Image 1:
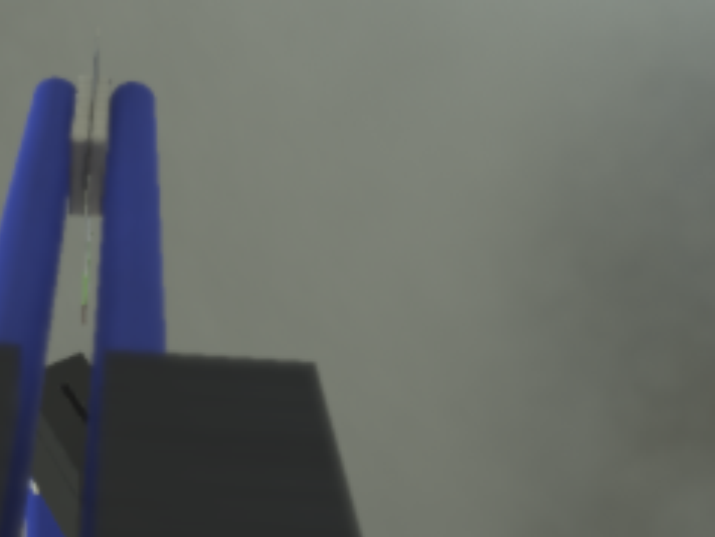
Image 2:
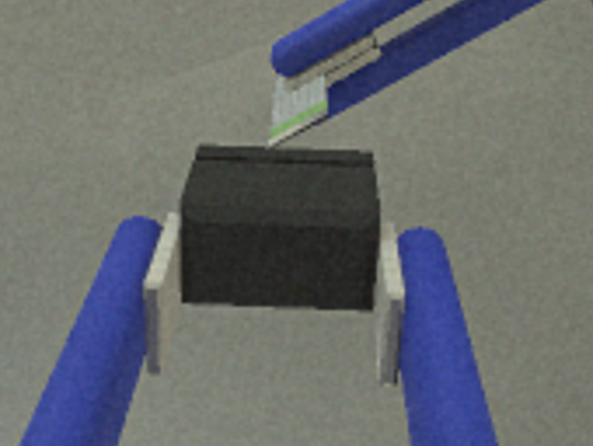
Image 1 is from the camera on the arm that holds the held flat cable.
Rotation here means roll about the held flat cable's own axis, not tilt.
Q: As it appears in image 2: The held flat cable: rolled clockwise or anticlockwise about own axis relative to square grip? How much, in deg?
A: 0°
